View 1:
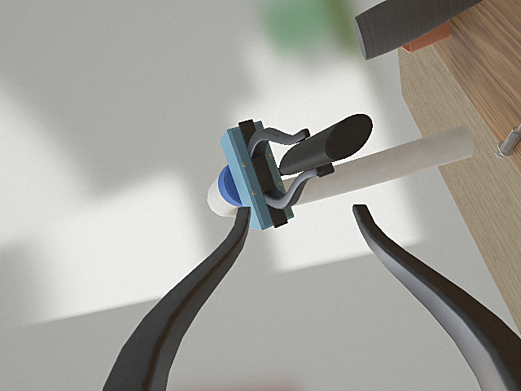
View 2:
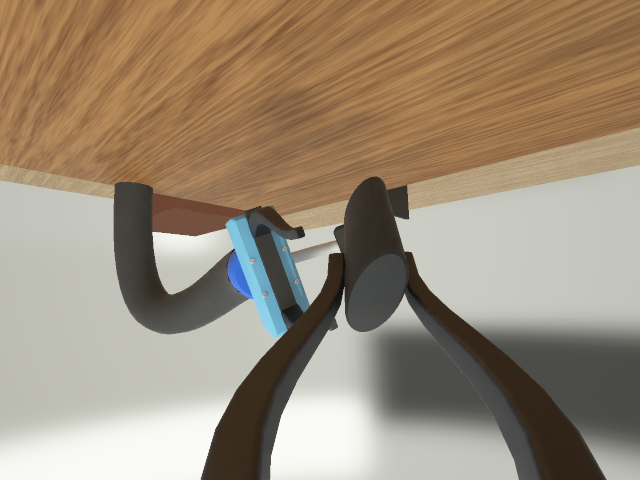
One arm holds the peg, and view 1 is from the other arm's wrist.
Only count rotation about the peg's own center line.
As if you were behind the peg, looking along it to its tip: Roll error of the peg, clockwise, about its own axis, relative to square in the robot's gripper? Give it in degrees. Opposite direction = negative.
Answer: 18

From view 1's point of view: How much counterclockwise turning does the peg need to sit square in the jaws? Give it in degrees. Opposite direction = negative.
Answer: -18
